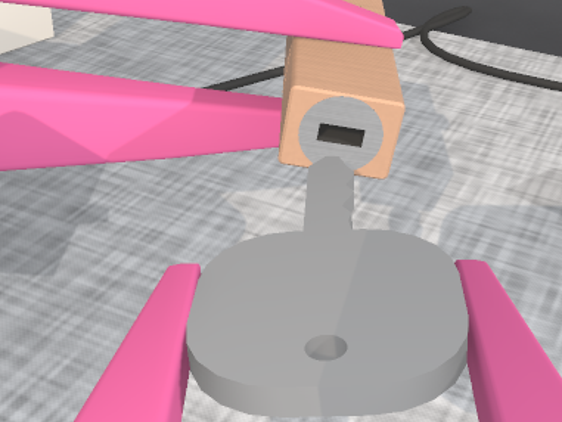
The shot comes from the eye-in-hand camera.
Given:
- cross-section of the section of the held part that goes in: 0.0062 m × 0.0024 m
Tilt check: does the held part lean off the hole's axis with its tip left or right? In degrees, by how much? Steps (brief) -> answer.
Tip at (332, 164)
30 mm back along its center line: (328, 284)
If it were straight, that would be at (337, 297)
The difference has a component of 8.1 px left
At about 9.24 px/mm, that's 8.1 / 9.24 = 0.9 mm
Its back end leans asin(0.9 / 30) = 2° that way, so its tip points right
Answer: 2° right

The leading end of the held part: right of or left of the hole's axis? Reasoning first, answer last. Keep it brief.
Tip at (332, 164), hole at (340, 135)
Gap along the axis ≈ 6.3 mm
Pushed straight in, it lands at (331, 143)
Its miss has a component of 10.1 px left
Scale that way ≈ 6.95 px/mm
Offset = 10.1 / 6.95 = 1.5 mm
Answer: Left

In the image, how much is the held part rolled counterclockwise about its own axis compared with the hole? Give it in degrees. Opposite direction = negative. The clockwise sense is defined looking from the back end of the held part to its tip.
13

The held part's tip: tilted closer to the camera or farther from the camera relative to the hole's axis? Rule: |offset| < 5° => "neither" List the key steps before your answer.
Tip at (332, 164)
30 mm back along its center line: (328, 284)
If it were straight, that would be at (337, 297)
The difference has a component of 13.0 px closer to the camera
At about 7.43 px/mm, that's 13.0 / 7.43 = 1.7 mm
Its back end leans asin(1.7 / 30) = 3° that way, so its tip points farther from the camera
Answer: neither

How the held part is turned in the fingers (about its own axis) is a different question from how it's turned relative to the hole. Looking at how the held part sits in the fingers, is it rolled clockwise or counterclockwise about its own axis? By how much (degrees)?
2° counterclockwise

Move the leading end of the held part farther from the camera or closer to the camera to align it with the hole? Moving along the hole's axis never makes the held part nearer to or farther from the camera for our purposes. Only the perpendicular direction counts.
Closer
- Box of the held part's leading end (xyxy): [324, 156, 339, 172]
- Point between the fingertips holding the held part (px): (327, 276)
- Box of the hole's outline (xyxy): [316, 122, 365, 147]
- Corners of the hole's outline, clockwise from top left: (319, 122), (365, 130), (361, 147), (316, 140)
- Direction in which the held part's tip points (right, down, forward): [0.02, -0.45, 0.89]
